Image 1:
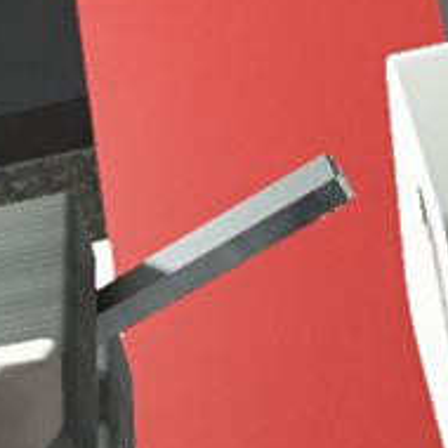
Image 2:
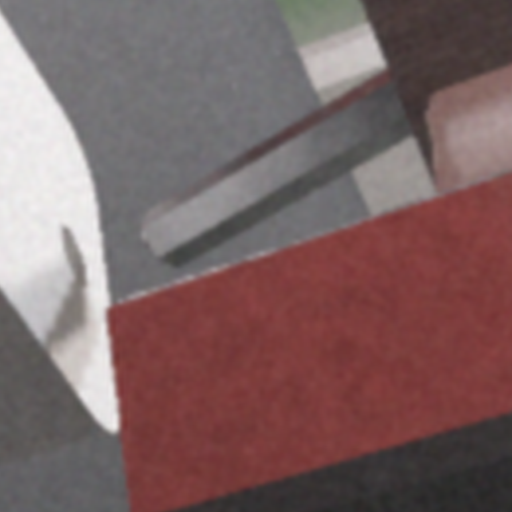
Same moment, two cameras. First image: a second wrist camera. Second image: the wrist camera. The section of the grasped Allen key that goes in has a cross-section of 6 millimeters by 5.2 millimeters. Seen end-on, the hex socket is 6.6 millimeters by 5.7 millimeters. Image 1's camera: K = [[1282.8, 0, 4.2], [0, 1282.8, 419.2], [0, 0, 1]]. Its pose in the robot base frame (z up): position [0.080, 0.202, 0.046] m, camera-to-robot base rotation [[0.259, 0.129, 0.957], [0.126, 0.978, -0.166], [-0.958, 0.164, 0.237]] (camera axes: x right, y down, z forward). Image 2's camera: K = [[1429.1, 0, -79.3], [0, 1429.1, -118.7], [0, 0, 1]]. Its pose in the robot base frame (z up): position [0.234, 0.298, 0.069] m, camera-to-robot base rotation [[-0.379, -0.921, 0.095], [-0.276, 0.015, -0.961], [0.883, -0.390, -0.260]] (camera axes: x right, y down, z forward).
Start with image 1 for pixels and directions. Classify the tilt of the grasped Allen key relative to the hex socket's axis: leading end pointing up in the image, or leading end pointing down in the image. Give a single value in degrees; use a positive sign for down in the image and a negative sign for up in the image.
-19

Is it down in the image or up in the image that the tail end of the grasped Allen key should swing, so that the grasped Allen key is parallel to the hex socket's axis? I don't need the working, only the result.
up

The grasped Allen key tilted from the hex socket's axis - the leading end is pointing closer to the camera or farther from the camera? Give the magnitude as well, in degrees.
closer, 8°

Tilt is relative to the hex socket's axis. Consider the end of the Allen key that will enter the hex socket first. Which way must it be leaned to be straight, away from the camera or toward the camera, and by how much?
Away from the camera, 8°

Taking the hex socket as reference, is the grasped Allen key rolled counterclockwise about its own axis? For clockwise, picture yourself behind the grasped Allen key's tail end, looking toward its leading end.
no

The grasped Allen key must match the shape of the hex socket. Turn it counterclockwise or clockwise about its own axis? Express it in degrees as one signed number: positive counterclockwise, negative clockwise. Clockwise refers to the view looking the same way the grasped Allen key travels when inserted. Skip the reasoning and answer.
20
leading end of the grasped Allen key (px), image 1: (342, 175)
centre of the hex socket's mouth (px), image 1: (423, 211)
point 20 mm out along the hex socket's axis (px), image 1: (219, 251)
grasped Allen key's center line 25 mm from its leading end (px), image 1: (128, 300)
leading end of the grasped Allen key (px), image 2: (159, 241)
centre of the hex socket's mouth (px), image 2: (74, 255)
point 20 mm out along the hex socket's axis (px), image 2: (277, 183)
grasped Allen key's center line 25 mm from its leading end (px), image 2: (375, 115)
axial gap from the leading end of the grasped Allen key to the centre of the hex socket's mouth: 7.0 mm
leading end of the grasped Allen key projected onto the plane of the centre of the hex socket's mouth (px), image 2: (91, 265)
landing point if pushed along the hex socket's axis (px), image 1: (416, 160)
